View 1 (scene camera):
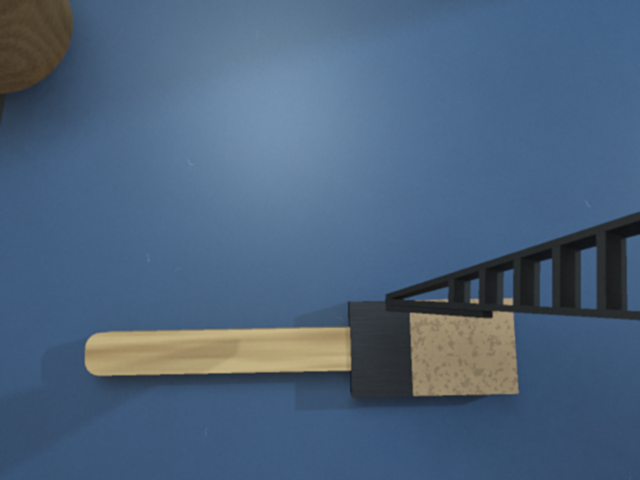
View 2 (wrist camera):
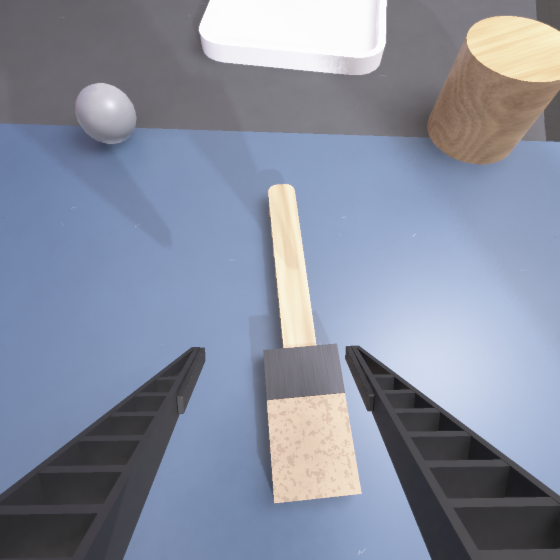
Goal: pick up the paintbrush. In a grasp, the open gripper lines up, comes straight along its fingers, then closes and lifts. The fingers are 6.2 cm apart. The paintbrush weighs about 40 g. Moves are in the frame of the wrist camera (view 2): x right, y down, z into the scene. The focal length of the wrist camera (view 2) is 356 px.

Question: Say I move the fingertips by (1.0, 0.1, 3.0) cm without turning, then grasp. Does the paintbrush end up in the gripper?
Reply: No.

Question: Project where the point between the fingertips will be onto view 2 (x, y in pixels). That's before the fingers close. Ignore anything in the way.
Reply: (296, 342)
